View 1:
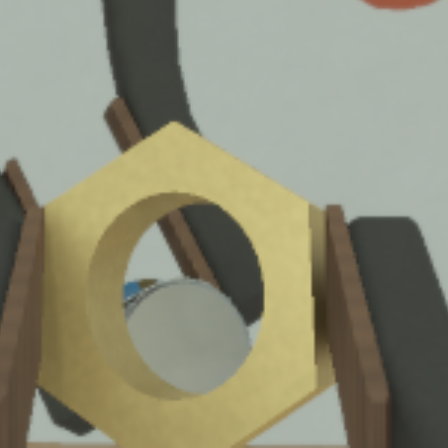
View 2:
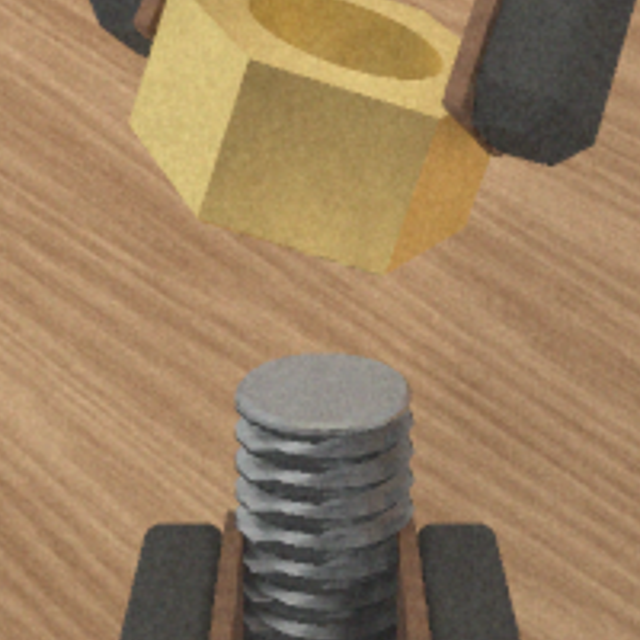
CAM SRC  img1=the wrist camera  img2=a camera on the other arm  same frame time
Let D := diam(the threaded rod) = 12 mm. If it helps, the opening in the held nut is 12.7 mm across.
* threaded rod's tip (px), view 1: [184, 357]
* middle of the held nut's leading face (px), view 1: [204, 295]
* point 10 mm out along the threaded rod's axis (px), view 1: [200, 356]
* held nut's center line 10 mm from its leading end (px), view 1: [174, 292]
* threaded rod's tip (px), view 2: [323, 385]
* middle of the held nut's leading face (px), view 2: [295, 179]
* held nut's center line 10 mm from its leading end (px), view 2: [344, 35]
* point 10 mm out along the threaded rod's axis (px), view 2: [323, 234]
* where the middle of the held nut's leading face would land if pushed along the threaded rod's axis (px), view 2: [295, 408]
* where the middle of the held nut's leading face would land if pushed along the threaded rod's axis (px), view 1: [181, 303]

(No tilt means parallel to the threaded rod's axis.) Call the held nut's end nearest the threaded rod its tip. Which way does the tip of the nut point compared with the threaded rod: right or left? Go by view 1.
Right

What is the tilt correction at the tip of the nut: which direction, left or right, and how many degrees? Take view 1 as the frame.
Left, 20°

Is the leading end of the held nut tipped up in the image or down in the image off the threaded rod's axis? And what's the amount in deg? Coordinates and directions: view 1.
up, 1 deg

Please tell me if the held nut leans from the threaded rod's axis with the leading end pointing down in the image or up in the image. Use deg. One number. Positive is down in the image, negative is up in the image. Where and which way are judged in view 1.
-1

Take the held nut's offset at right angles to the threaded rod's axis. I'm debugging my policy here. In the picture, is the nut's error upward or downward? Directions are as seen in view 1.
Upward

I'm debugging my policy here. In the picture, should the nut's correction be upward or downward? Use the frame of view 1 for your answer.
Downward

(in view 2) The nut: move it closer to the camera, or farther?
Farther
